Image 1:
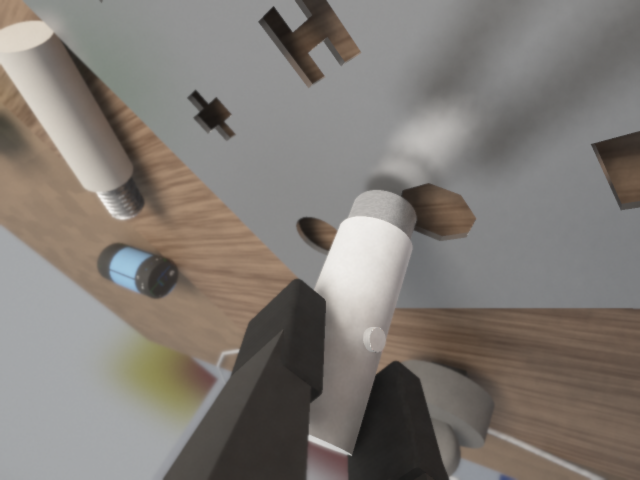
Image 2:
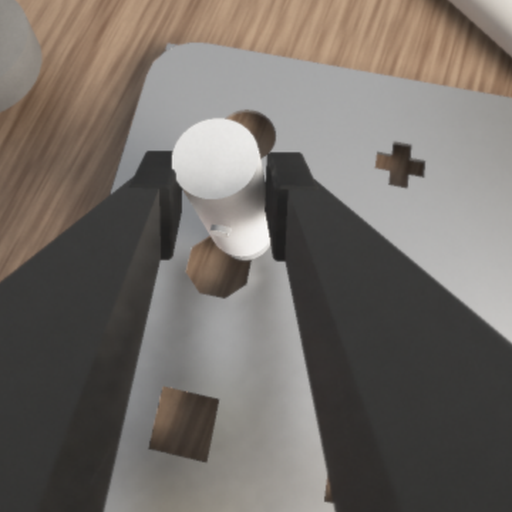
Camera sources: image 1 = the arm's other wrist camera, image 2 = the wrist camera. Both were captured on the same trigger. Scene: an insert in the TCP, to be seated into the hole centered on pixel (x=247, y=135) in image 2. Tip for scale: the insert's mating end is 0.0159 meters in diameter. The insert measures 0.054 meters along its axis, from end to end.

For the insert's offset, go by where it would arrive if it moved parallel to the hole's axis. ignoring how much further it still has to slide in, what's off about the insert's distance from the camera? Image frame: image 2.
it's too close
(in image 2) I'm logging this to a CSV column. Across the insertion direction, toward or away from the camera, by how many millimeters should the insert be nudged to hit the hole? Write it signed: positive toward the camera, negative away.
-32.6
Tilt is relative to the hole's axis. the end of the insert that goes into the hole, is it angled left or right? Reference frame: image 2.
right
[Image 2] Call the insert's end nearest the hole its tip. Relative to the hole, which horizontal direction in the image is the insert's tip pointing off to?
Right
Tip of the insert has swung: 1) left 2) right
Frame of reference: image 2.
2
